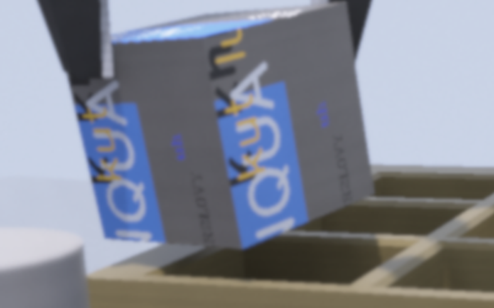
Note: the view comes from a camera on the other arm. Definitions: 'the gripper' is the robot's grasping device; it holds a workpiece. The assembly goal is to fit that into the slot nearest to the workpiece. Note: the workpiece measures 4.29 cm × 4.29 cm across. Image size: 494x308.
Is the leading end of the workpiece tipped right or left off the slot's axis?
Right
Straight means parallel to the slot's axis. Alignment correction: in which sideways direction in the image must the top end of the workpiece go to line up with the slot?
Right
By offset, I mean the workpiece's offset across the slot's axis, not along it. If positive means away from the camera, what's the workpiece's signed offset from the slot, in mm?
+4.4 mm
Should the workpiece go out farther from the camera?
No
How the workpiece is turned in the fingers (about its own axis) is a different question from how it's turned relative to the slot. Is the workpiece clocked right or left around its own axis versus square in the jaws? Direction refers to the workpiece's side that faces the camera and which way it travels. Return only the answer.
Right
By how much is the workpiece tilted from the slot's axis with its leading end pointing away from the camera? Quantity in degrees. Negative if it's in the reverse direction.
3
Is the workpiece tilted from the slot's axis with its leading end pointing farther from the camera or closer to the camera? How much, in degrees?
3° farther
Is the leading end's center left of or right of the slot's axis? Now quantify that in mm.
10.0 mm left
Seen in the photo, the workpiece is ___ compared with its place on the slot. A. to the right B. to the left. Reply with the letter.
B
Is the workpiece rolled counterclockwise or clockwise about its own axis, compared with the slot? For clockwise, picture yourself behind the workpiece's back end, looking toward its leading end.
Clockwise
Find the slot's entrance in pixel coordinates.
[288, 256]
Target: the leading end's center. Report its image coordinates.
[240, 216]
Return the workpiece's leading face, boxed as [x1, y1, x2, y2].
[104, 189, 374, 249]
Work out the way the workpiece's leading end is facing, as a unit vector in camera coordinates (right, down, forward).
[0.14, 0.92, 0.36]
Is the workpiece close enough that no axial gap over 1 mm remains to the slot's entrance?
No
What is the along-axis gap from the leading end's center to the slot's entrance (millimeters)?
8.7
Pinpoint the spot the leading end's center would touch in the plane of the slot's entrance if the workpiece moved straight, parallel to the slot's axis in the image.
[243, 254]
